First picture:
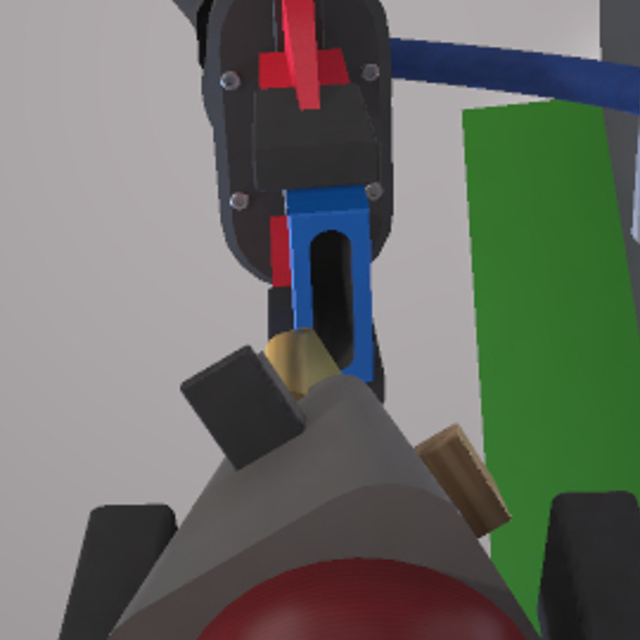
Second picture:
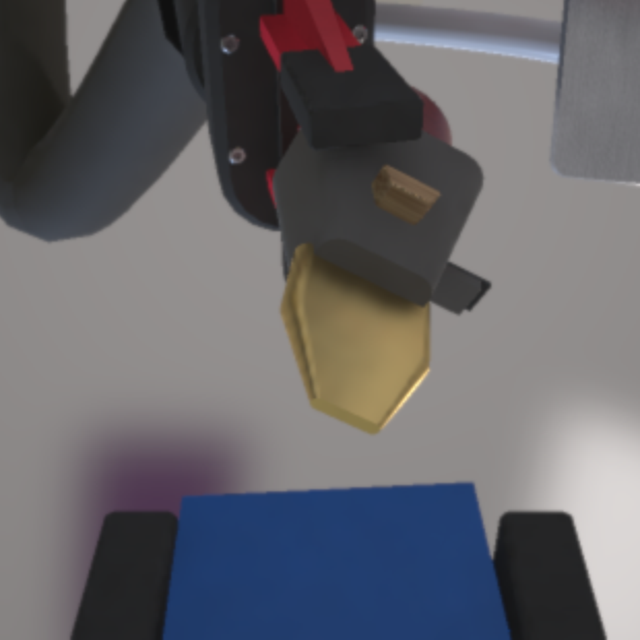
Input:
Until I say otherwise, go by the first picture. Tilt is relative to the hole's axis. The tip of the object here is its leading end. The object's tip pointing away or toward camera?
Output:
away
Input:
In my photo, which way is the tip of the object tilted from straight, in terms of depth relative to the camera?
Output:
Away from the camera
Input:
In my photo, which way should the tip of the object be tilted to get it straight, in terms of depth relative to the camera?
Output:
Toward the camera
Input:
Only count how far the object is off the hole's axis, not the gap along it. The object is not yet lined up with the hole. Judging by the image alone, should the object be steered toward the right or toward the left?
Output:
Toward the right
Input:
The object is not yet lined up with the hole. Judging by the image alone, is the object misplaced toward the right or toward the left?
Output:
Toward the left
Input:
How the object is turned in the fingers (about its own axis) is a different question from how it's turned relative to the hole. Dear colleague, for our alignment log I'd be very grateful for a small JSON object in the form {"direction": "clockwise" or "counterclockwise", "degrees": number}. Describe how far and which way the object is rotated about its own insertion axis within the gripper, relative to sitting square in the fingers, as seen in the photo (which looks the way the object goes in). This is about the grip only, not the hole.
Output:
{"direction": "counterclockwise", "degrees": 28}
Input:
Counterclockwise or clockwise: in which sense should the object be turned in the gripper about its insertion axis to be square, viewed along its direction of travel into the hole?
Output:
Clockwise
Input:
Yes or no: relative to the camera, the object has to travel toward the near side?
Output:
No
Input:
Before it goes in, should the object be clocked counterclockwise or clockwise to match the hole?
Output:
clockwise
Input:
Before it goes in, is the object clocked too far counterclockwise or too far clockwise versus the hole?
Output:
counterclockwise
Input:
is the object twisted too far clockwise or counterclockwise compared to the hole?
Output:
counterclockwise
